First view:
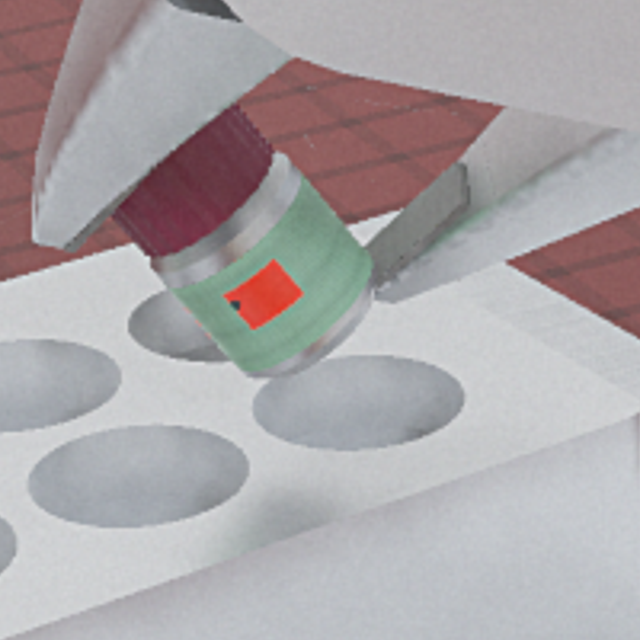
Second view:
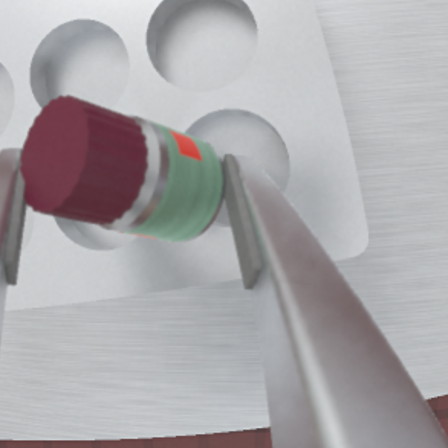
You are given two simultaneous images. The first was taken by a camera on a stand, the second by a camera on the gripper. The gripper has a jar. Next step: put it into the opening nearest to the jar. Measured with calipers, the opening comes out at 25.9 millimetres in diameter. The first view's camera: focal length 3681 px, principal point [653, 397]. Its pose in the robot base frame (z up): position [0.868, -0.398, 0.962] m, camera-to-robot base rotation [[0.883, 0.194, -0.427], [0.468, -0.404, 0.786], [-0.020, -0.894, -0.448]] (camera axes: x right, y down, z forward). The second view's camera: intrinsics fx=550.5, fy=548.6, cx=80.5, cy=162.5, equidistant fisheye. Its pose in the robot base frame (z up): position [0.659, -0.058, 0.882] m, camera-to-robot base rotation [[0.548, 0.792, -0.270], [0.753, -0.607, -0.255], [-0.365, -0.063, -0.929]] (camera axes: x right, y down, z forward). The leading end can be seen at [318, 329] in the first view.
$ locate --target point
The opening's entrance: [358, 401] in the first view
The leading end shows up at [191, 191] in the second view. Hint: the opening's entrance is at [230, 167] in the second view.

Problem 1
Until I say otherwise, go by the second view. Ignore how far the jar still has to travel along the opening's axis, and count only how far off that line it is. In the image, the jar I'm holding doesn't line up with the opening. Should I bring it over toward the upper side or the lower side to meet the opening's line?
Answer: upper
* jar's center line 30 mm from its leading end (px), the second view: [66, 157]
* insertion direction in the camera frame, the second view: [0.37, 0.06, 0.93]
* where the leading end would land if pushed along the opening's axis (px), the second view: [202, 192]
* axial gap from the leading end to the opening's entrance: 13.4 mm

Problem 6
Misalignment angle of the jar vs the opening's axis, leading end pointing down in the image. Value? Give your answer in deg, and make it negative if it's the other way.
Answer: 10
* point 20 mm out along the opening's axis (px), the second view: [219, 161]
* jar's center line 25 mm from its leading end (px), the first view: [186, 174]
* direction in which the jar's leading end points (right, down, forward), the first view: [0.57, 0.70, 0.43]
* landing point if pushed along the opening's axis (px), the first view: [325, 430]

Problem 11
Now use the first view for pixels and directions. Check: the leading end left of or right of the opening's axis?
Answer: left

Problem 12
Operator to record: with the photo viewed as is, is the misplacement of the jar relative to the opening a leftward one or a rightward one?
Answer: Leftward
